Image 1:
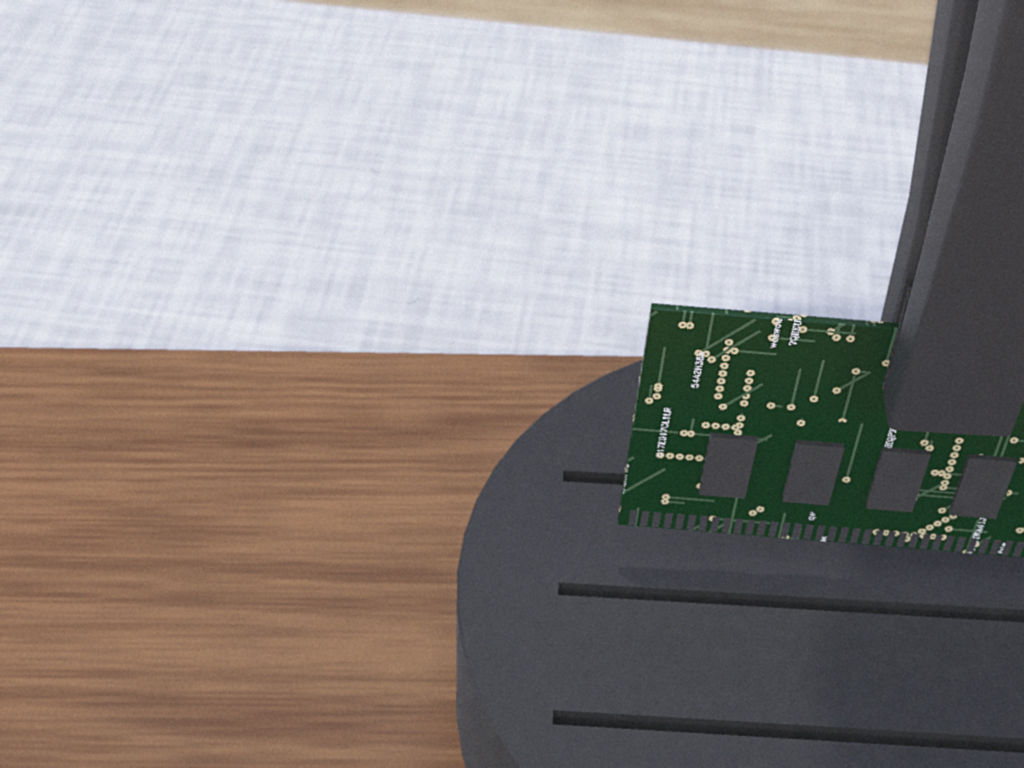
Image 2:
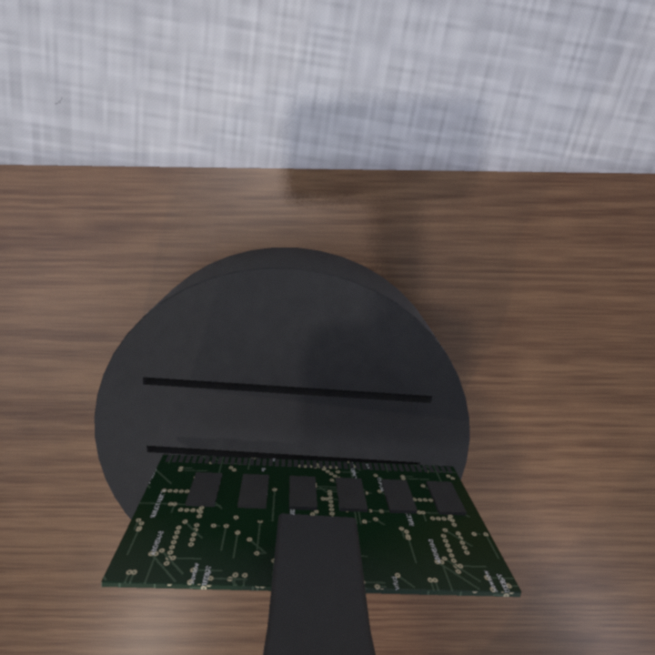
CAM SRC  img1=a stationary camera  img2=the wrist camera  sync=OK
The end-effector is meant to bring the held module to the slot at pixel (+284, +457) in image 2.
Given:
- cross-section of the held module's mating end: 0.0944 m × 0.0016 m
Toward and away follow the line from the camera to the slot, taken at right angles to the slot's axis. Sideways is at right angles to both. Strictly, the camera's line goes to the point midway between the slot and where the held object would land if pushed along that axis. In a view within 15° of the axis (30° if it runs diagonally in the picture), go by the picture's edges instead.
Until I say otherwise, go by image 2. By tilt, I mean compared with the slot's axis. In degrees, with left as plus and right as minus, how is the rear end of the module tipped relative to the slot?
-2°
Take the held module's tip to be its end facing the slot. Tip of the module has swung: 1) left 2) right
1
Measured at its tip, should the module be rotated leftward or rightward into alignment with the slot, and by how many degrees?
Rightward, 2°
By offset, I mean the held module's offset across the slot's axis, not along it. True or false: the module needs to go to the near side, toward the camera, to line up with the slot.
False
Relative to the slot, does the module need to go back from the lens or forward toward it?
Back from the lens, 6.0 mm.
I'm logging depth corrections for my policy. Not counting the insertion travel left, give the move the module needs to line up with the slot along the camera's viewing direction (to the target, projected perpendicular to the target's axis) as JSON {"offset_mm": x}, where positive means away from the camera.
{"offset_mm": 6.0}
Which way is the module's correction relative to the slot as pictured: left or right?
Left
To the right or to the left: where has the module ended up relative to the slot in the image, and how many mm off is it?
To the right, 8.9 mm
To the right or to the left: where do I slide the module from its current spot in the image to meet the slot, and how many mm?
To the left, 8.9 mm
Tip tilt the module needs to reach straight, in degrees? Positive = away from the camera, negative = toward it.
-3°
